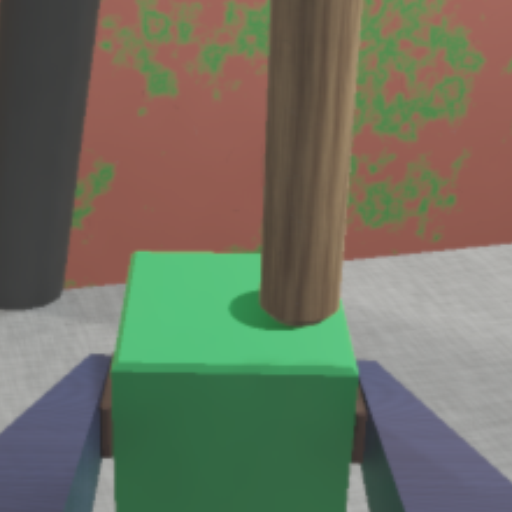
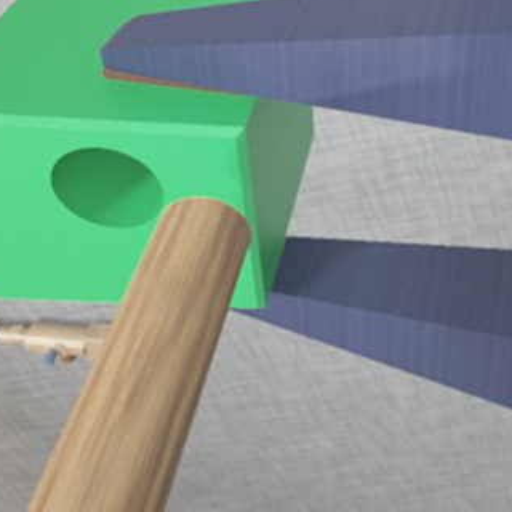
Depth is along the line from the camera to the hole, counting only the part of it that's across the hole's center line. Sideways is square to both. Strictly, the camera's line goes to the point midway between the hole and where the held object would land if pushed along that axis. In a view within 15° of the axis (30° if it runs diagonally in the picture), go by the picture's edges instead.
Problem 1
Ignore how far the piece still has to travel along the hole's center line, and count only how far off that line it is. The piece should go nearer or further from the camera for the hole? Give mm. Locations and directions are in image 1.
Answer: Further, 14.7 mm.
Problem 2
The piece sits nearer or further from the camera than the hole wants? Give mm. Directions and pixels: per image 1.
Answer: Nearer, 14.7 mm.
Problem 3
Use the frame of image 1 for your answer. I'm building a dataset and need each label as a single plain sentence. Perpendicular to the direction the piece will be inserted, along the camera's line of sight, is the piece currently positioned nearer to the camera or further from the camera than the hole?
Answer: It is positioned nearer to the camera.
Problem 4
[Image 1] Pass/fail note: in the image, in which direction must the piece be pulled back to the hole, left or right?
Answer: Left
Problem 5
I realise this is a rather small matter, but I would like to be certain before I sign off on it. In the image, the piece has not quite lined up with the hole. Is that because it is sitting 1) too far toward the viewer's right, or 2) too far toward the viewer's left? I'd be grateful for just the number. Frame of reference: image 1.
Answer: 1
